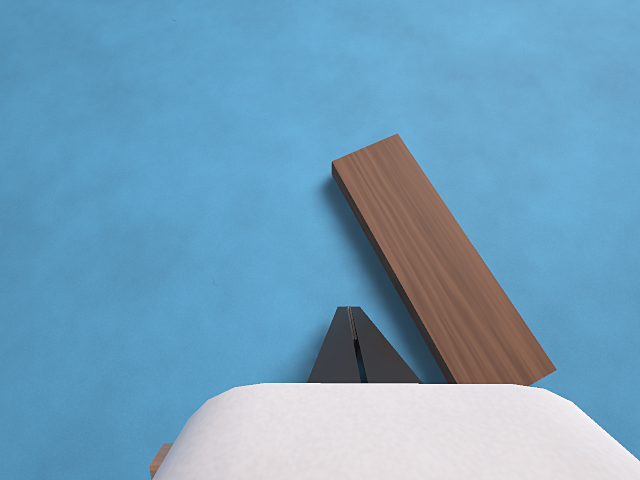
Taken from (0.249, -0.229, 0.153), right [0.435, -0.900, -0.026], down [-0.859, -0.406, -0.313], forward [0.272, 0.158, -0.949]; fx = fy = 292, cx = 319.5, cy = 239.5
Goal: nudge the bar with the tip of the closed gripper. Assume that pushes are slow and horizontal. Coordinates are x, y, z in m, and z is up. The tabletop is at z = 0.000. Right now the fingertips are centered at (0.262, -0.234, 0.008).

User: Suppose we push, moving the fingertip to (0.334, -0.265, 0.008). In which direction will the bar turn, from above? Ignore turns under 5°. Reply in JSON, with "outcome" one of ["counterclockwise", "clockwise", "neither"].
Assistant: {"outcome": "clockwise"}
